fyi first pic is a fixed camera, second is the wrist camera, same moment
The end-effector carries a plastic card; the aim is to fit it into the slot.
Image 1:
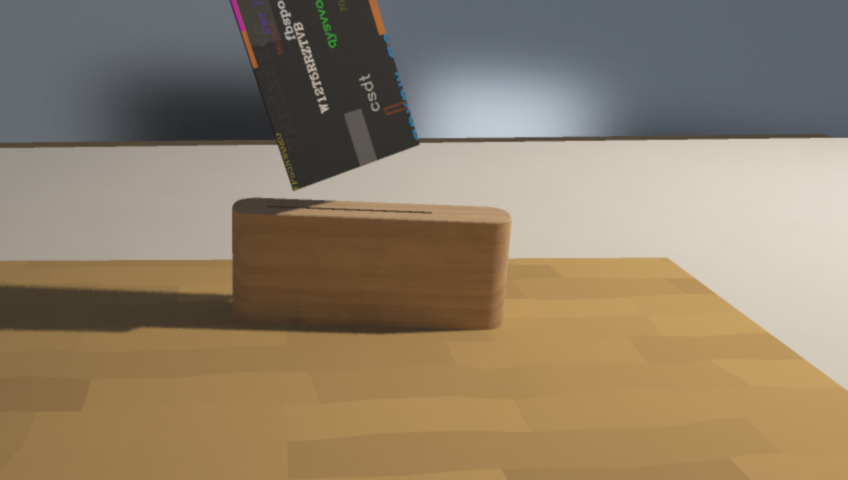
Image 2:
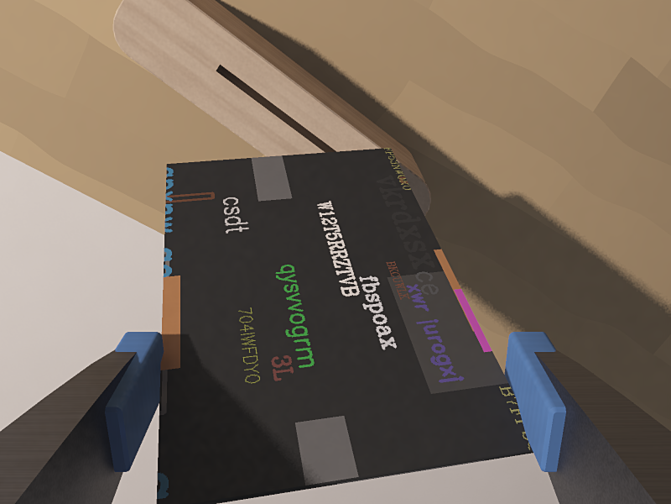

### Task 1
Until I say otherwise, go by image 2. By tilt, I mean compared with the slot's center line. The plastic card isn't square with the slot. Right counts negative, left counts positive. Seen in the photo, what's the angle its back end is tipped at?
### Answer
-11°
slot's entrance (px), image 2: [306, 134]
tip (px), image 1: [359, 166]
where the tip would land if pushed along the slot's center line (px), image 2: [285, 145]
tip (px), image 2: [281, 156]
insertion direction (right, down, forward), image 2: [0.00, -0.37, 0.93]
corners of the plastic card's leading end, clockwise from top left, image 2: [172, 162], [384, 147], [384, 150], [173, 166]
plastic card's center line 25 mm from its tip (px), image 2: [296, 218]
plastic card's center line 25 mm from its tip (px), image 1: [336, 94]
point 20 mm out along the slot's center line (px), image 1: [352, 150]
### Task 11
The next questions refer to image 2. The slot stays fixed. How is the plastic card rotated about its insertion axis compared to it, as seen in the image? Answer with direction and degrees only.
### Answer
counterclockwise 37 degrees
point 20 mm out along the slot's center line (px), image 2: [303, 150]
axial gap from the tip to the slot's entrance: 13.5 mm
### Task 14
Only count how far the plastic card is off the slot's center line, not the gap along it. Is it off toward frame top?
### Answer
No
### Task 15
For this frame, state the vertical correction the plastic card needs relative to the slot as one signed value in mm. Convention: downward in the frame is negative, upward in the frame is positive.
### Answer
+2.9 mm
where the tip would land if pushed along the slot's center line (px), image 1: [358, 205]
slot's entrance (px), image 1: [350, 209]
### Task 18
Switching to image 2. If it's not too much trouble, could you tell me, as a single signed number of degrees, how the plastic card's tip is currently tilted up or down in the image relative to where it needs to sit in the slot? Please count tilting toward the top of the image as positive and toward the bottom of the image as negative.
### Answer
+18°
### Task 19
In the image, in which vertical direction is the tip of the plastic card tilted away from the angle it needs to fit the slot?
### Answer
Up
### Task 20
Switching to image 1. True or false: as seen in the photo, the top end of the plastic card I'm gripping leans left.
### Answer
True
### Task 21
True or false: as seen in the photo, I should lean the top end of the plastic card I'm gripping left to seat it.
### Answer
False
